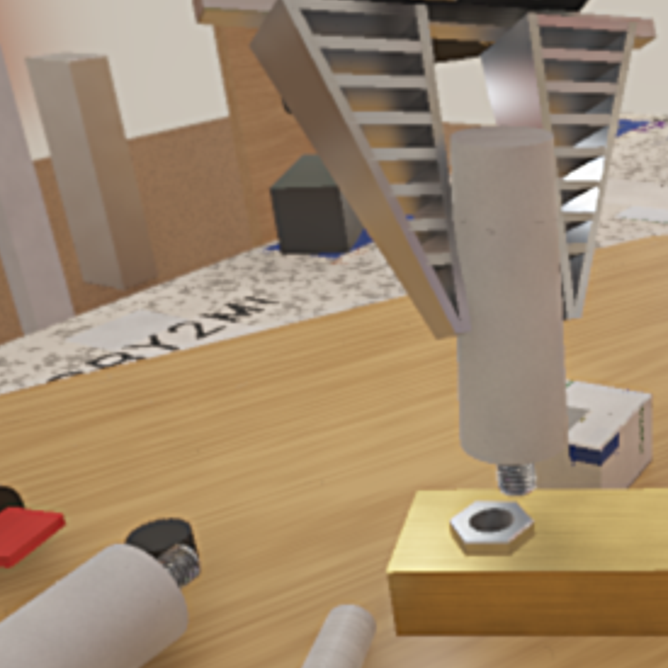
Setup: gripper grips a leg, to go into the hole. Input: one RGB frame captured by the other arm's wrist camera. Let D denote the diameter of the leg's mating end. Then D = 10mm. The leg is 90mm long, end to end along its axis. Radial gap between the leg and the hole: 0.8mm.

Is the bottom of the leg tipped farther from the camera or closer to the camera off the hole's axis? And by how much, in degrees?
Farther, 0.9°
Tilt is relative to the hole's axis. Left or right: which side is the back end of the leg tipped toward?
Right
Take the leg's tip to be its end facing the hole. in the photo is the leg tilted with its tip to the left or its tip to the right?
left
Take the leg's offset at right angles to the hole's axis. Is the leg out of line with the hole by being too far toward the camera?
No
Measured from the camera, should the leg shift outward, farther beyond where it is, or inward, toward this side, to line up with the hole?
Inward
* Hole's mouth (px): (491, 520)
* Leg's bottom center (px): (516, 487)
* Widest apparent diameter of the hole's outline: 47 px
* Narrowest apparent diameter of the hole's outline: 25 px
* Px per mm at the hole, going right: 4.1
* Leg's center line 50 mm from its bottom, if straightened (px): (503, 307)
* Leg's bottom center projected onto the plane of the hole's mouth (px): (516, 490)
